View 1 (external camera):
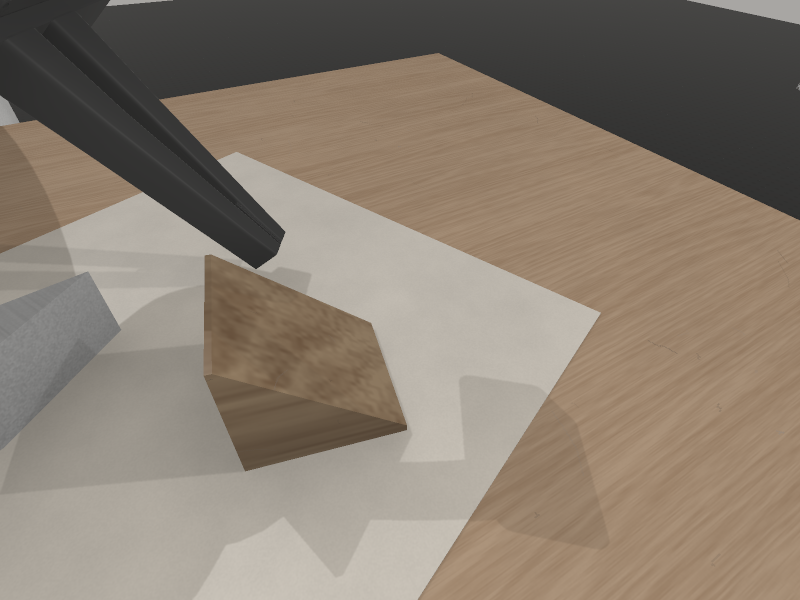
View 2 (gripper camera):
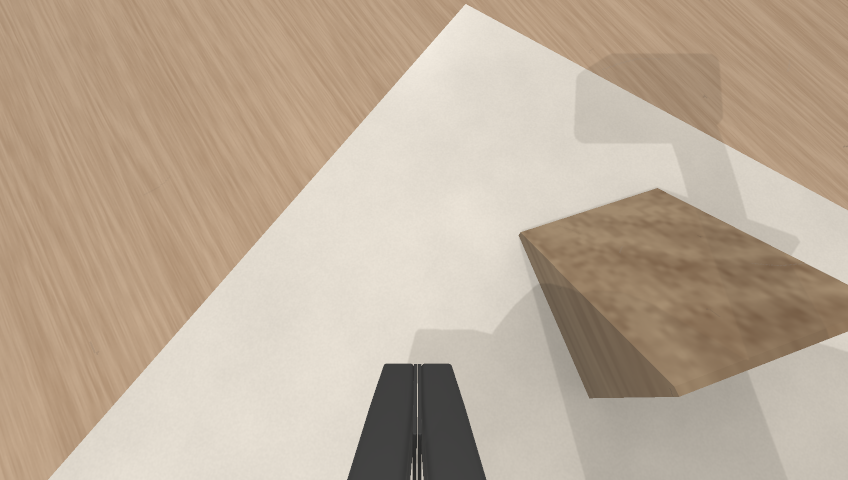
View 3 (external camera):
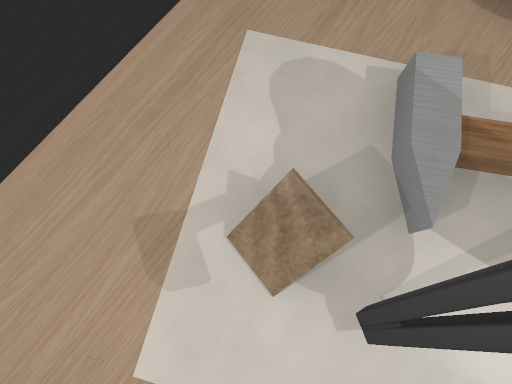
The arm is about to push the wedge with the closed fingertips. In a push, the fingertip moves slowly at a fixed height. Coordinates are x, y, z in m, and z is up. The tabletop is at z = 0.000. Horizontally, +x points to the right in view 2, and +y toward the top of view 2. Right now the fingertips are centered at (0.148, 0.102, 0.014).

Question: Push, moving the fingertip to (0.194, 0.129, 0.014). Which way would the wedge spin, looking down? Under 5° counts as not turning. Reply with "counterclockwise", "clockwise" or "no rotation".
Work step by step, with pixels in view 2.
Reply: The push goes from (417, 386) to (575, 290).
In view 2, it goes mostly right.
The center of mass is at (662, 299). Projected to the push's height, it's at (656, 301).
The push's line passes above the center of mass.
Pushing right, above the center of mass, turns it clockwise.
Answer: clockwise

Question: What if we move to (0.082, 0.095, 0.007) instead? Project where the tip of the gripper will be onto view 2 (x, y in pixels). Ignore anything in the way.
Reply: (180, 415)

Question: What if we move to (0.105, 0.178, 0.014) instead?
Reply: (286, 141)

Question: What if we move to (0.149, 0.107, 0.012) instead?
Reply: (421, 368)
